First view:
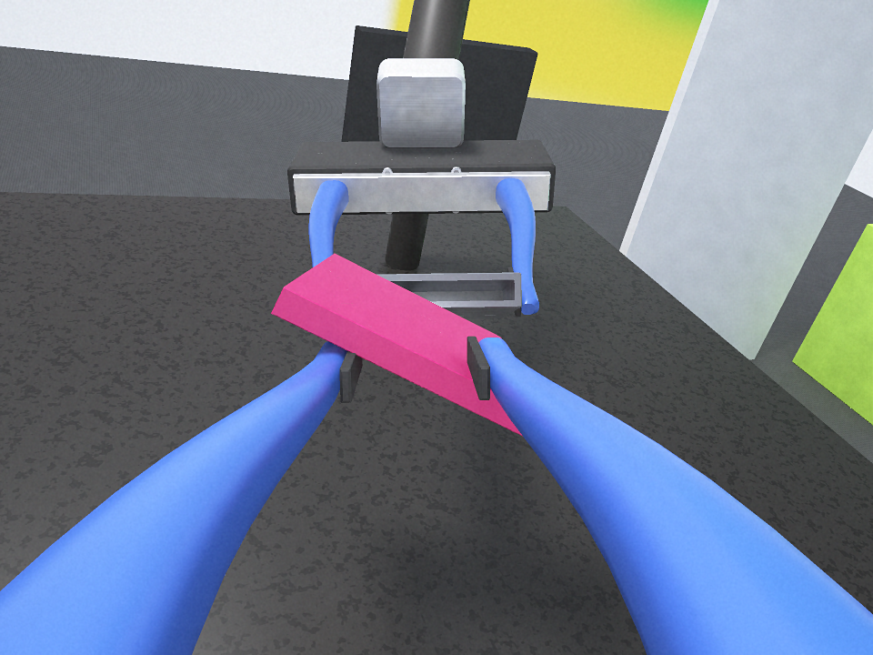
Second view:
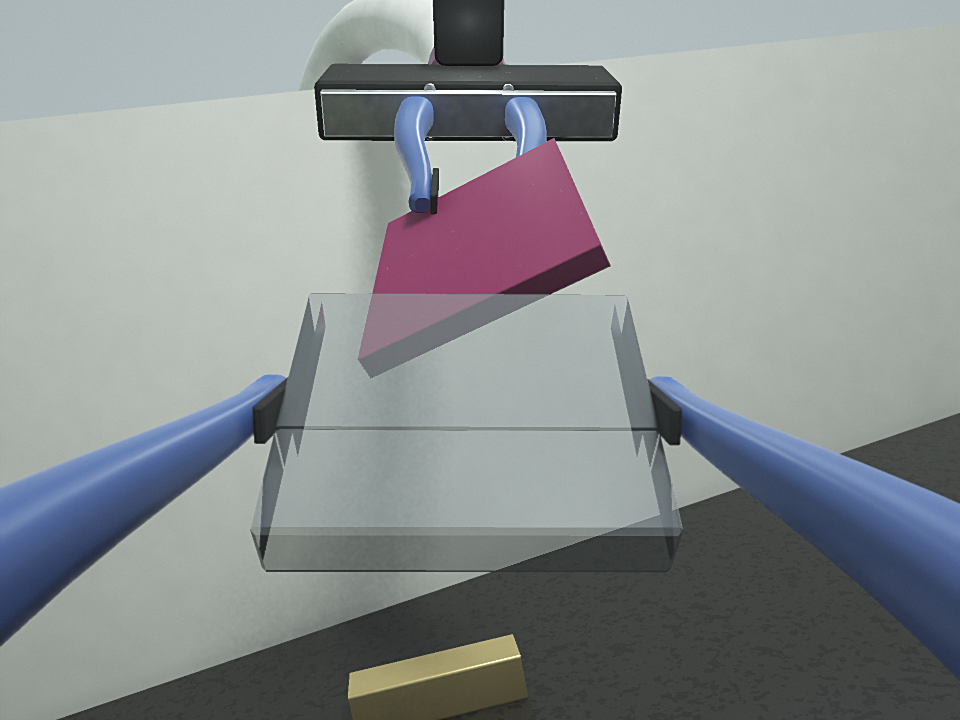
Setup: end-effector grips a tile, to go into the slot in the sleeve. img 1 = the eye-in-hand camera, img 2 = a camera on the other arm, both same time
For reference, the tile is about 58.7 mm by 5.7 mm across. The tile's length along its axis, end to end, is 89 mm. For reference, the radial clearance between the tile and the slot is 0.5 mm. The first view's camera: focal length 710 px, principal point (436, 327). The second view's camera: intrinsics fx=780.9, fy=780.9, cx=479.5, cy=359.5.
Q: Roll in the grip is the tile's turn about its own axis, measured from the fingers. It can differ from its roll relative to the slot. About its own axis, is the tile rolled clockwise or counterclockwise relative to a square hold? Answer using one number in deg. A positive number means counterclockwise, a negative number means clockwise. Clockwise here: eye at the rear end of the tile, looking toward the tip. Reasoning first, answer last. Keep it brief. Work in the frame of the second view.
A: Across its tip, its midline runs from (364, 369) to (606, 255)
Square in the fingers, that would run from (344, 314) to (615, 314)
So it's rolled about 28° clockwise
So: -28
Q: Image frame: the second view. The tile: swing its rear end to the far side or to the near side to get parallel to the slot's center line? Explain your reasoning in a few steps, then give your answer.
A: Tip at (480, 314)
50 mm back along its center line: (475, 232)
If it were straight, that would be at (479, 194)
The difference has a component of 36.0 px to the far side
At about 3.23 px/mm, that's 36.0 / 3.23 = 11.1 mm
Its rear end leans asin(11.1 / 50) = 13° that way, so its tip points to the near side
So: Near side
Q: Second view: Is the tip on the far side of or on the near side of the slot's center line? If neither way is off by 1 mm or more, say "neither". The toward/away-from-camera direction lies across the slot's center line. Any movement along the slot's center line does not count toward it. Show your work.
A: Tip at (480, 314), slot at (468, 314)
Gap along the axis ≈ 5.7 mm
Pushed straight in, it lands at (481, 331)
Its miss has a component of 16.7 px to the far side
Scale that way ≈ 3.68 px/mm
Offset = 16.7 / 3.68 = 4.5 mm
So: Far side
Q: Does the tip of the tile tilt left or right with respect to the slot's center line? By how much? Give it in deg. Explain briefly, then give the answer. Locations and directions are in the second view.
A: Tip at (480, 314)
50 mm back along its center line: (475, 232)
If it were straight, that would be at (479, 194)
The difference has a component of 3.5 px left
At about 3.74 px/mm, that's 3.5 / 3.74 = 0.9 mm
Its rear end leans asin(0.9 / 50) = 1° that way, so its tip points right
So: Right, 1 degree
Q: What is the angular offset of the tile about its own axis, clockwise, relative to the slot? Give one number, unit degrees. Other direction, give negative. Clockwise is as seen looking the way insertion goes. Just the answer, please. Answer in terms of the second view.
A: 28
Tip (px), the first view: (414, 303)
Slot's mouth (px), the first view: (422, 291)
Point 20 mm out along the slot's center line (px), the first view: (422, 284)
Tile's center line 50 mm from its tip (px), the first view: (415, 332)
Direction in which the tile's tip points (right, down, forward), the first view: [-0.03, -0.17, 0.98]
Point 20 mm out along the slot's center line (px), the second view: (468, 258)
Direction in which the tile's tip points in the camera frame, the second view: [0.03, 0.49, -0.87]
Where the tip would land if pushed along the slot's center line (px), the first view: (414, 305)
